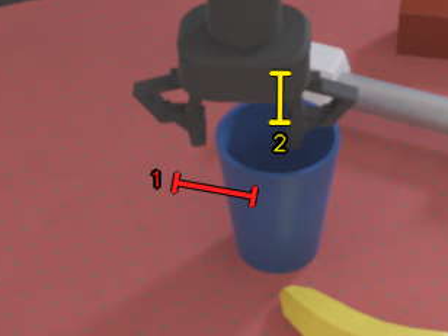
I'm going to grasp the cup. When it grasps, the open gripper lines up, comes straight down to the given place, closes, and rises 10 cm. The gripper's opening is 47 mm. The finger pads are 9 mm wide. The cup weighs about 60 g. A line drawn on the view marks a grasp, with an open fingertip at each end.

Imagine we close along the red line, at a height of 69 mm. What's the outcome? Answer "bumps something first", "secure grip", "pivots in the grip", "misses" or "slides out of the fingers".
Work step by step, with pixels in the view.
Open fingertips: [175, 182] and [253, 196]
Way in: a finger hits the cup at [257, 171].
Answer: bumps something first
